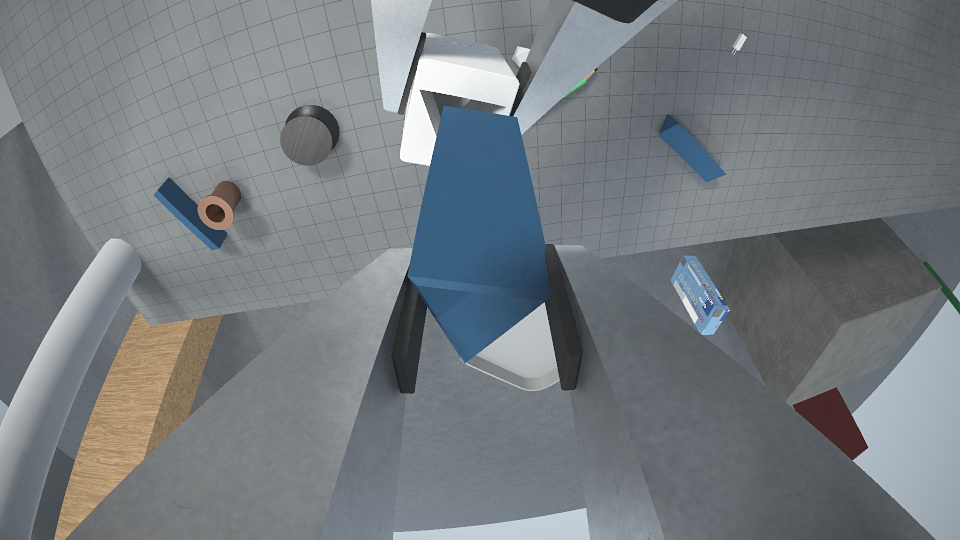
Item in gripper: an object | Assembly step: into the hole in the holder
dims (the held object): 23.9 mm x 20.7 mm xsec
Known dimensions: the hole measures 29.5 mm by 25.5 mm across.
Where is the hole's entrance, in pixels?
(457, 120)
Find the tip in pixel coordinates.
(477, 129)
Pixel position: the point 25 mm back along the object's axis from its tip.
(476, 162)
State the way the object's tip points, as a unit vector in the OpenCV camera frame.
[-0.02, -0.66, 0.75]
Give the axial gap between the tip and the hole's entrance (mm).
4 mm
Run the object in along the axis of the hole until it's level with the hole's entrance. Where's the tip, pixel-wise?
(476, 124)
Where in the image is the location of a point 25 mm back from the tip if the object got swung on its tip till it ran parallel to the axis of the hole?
(485, 164)
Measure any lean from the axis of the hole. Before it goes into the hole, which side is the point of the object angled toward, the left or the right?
It's angled toward the right.
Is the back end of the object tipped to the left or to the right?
left
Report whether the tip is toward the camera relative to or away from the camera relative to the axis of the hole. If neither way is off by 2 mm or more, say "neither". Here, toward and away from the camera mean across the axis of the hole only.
Away
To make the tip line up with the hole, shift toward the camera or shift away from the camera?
Toward
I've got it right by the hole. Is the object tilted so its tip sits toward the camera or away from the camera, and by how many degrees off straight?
Tip away from the camera, 3°
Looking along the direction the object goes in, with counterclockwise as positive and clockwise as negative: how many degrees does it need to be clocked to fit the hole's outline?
-5°
